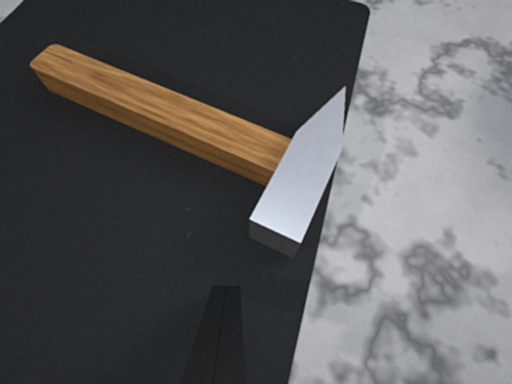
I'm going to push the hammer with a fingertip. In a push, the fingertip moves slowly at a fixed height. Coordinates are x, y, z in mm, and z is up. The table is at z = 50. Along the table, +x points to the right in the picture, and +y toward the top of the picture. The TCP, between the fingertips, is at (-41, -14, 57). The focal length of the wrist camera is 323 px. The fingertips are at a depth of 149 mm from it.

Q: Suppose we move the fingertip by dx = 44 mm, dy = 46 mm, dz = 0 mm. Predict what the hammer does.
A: It slides, and turns counterclockwise by about 25° (seen from above).

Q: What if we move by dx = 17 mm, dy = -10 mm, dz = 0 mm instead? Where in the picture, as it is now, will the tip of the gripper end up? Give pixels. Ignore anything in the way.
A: (263, 313)

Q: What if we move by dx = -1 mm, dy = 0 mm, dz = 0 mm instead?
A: (225, 290)
